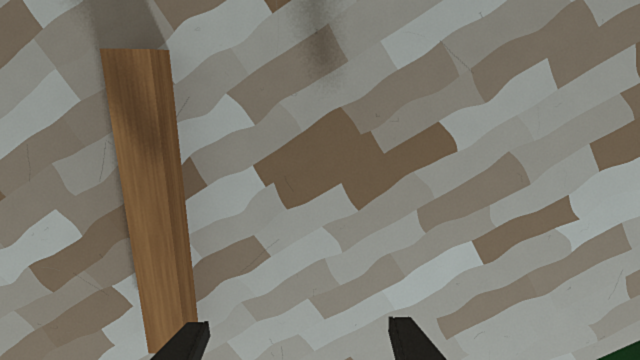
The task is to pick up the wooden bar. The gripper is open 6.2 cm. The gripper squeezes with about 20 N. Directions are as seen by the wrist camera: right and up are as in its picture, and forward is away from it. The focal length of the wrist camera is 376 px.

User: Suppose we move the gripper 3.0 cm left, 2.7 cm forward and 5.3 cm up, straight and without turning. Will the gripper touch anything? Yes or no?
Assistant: Yes

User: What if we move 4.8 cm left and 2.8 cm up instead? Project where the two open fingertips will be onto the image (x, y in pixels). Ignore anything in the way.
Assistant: (72, 247) and (250, 243)

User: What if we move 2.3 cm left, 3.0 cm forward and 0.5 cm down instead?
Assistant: (176, 311) and (320, 307)

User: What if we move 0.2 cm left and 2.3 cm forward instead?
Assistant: (222, 305) and (373, 301)

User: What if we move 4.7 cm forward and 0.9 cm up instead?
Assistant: (238, 270) and (370, 267)

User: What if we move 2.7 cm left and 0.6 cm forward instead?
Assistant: (140, 321) and (310, 317)
